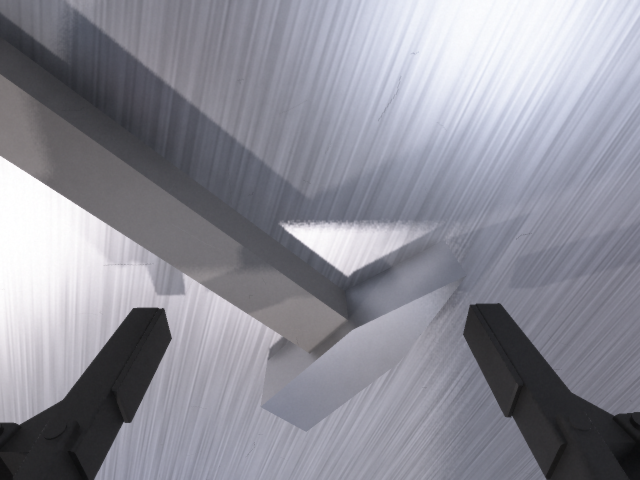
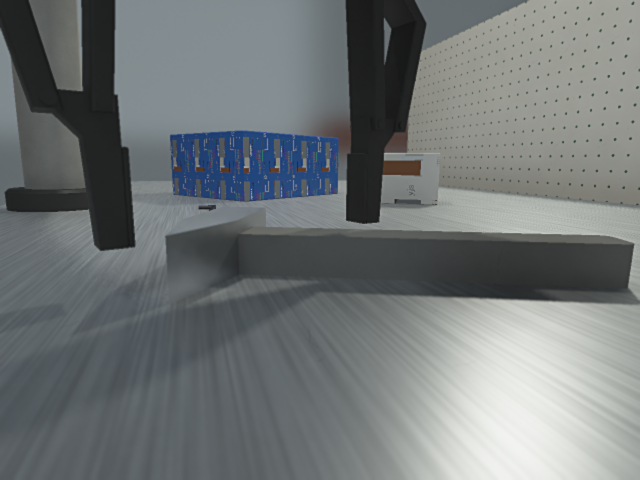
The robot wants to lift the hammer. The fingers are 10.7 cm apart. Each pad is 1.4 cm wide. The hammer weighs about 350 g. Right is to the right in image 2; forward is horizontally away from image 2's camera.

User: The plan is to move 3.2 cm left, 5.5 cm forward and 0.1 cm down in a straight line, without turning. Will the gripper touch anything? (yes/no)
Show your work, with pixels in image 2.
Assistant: Path of the gripper's tip: (261, 231) to (217, 216)
Height above the table: 1.8 cm to 1.7 cm
Nothing is in the way.
Answer: no
